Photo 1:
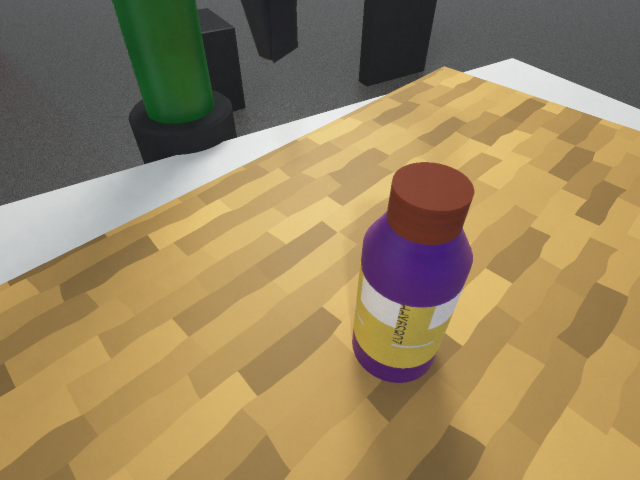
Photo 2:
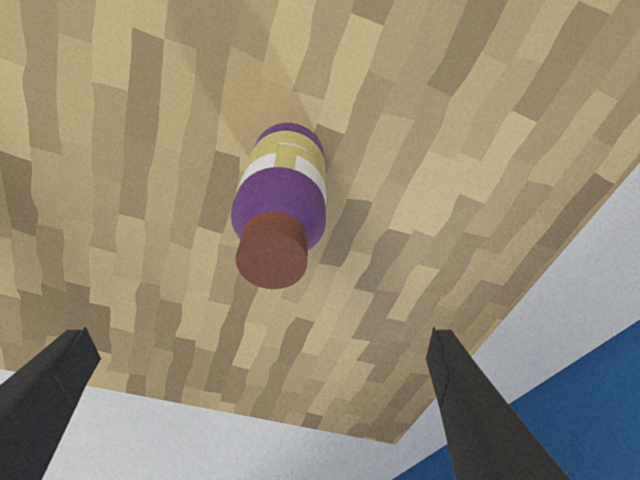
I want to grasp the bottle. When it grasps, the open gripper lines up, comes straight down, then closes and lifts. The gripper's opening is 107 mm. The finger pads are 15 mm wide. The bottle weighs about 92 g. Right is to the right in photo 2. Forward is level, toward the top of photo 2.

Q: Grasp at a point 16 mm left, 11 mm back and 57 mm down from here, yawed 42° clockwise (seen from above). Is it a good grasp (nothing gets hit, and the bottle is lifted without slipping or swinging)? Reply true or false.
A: false
